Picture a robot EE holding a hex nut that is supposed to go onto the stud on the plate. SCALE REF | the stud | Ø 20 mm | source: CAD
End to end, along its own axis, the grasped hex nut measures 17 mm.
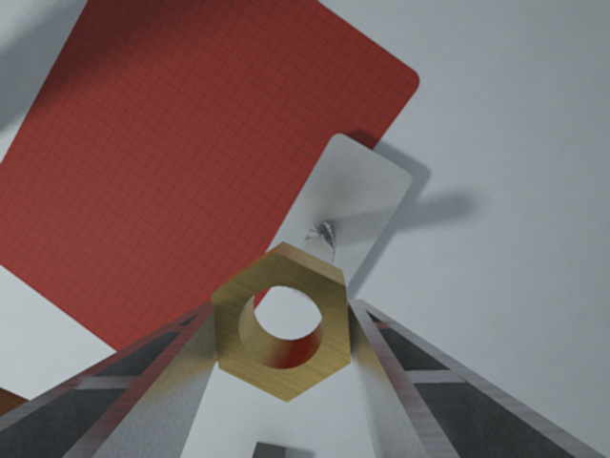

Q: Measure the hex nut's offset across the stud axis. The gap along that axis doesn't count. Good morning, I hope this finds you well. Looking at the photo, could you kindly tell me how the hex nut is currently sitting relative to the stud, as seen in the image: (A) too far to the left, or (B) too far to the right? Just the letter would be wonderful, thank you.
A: A

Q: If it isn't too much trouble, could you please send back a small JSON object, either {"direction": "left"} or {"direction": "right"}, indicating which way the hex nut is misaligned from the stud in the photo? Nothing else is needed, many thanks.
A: {"direction": "left"}

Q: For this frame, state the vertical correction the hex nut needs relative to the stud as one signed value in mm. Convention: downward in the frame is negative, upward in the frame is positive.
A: -5.3 mm
